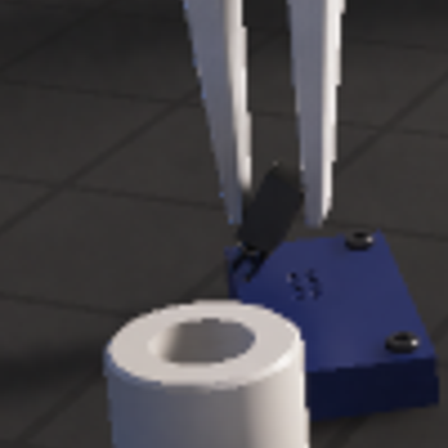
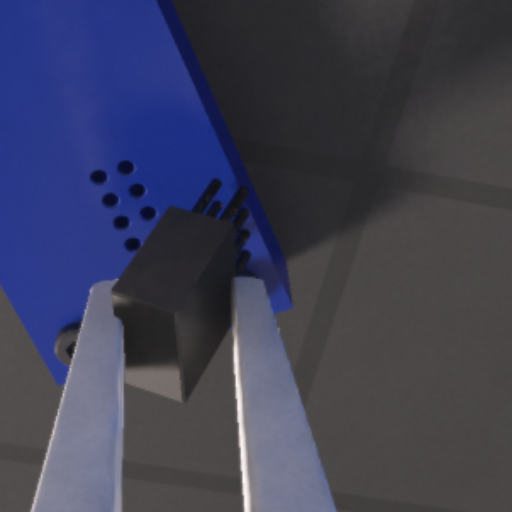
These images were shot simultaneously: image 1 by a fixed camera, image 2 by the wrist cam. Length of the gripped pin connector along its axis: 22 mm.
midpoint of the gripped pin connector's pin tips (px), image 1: (243, 270)
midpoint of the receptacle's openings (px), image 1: (304, 284)
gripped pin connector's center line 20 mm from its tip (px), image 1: (287, 184)
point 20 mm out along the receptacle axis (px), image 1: (298, 191)
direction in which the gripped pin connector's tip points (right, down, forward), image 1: [-0.45, 0.86, 0.24]
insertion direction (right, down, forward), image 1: [0.02, 0.92, 0.40]
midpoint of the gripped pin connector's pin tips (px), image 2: (231, 218)
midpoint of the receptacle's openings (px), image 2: (130, 207)
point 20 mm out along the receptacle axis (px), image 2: (126, 305)
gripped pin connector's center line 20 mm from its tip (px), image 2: (157, 333)
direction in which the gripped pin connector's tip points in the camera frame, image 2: [0.42, -0.59, 0.69]
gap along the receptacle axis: 2.2 mm
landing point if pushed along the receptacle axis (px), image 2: (230, 208)
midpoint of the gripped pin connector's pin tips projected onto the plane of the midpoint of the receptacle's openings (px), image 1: (244, 281)
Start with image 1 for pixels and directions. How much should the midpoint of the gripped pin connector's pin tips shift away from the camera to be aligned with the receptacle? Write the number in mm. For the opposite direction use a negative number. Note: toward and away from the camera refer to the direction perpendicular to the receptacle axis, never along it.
-3.7
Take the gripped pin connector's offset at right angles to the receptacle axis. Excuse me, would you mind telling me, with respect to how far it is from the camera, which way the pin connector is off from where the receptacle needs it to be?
Too far from the camera
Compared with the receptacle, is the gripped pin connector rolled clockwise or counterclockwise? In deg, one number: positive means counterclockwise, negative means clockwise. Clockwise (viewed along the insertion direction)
-21
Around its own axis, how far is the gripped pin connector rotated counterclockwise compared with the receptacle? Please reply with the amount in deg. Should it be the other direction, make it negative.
-21
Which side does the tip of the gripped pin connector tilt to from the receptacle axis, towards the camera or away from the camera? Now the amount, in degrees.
towards, 4 degrees
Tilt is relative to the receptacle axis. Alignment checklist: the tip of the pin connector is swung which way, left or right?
left
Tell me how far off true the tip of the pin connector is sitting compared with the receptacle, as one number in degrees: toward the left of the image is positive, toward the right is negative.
29°
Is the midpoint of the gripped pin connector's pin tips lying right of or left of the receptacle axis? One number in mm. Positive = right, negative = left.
-11.7
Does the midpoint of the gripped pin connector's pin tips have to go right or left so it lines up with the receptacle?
right
